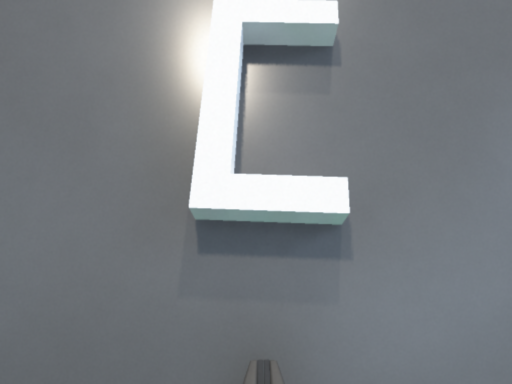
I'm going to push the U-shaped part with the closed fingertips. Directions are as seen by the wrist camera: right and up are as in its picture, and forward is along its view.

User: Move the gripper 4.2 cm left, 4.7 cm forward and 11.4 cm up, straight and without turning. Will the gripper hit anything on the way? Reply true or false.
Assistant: true

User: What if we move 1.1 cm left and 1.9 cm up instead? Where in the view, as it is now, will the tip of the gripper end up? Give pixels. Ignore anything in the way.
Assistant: (231, 310)

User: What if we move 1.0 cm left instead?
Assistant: (233, 366)
